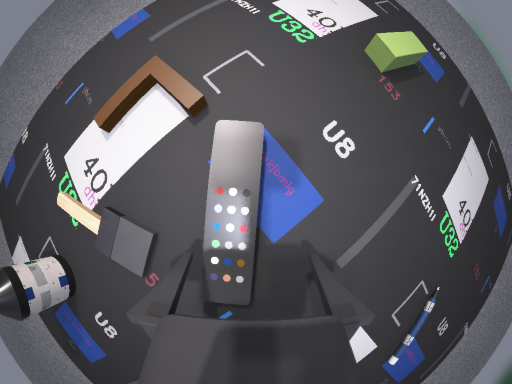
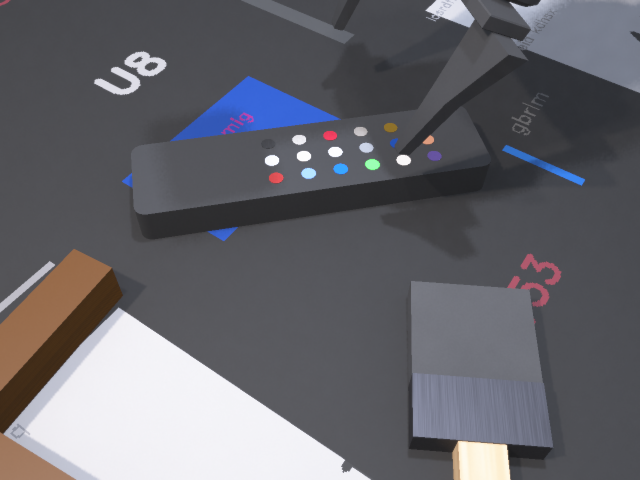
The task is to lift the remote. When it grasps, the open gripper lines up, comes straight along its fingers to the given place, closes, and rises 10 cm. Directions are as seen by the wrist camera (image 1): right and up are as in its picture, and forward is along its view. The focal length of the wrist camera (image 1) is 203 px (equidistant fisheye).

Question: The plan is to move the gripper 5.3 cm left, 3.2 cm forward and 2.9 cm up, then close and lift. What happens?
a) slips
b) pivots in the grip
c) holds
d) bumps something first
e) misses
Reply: d

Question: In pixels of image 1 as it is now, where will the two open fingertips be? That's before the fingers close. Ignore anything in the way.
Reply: (152, 213) and (244, 216)

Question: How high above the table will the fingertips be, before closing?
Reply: 1.1 cm

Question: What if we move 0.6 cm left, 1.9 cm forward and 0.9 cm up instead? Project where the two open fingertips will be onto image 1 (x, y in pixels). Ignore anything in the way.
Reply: (191, 238) and (296, 239)

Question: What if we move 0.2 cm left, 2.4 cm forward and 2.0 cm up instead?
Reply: (197, 225) and (300, 227)

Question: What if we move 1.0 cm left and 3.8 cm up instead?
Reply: (178, 207) and (297, 208)

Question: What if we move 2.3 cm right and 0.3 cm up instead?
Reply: (220, 252) and (335, 250)

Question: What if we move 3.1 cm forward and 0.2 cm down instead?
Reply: (202, 247) and (300, 247)

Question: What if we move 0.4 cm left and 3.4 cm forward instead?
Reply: (198, 244) and (295, 245)

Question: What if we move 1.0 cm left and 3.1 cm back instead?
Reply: (165, 266) and (305, 270)
